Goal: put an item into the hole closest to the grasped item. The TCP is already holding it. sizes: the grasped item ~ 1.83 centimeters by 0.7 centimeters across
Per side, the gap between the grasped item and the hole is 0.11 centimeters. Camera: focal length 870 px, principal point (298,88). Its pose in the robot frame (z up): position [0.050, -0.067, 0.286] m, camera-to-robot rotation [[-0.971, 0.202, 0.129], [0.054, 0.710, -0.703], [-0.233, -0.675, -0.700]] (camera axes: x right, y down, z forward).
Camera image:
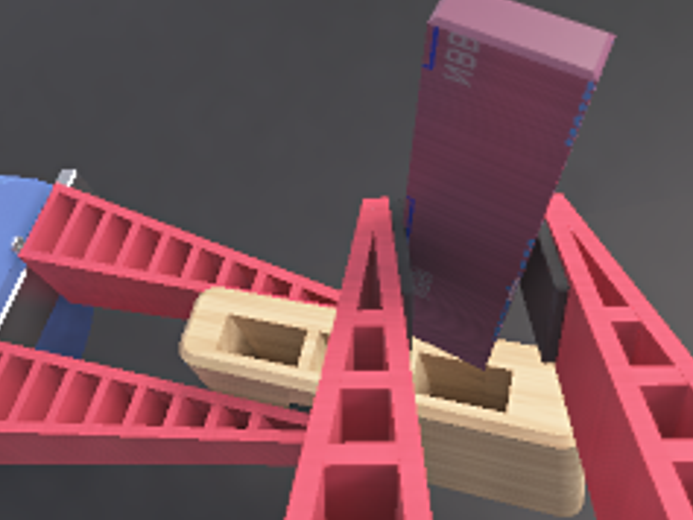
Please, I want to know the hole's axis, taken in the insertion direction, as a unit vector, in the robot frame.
[-0.01, -0.09, -1.00]

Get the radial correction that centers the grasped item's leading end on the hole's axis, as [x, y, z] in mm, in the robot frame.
[-0.6, -1.9, 0.2]

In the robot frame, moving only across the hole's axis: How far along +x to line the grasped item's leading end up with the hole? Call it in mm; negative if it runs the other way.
-0.6

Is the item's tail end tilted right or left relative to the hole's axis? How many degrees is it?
right, 11°

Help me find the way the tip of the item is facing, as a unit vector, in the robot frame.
[0.19, -0.13, -0.97]

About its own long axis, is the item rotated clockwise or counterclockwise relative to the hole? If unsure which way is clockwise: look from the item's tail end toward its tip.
clockwise

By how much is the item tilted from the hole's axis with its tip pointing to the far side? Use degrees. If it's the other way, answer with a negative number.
3

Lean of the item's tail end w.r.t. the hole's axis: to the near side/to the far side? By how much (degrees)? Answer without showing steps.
near side, 3°

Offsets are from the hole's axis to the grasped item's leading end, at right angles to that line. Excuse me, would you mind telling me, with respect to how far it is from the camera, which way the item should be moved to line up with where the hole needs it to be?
Farther from the camera

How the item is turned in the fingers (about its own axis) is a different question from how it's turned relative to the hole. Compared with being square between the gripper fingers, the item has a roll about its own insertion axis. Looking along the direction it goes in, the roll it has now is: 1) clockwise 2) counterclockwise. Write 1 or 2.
1
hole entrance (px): (460,381)
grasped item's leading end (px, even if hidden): (443,332)
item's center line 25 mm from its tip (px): (458,273)
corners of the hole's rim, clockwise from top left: (418,351), (513,370), (506,413), (409,392)
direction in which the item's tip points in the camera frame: [0.04, 0.60, 0.80]
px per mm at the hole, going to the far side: 4.7
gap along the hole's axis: 30.5 mm
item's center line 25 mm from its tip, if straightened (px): (425,271)
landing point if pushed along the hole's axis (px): (459,390)
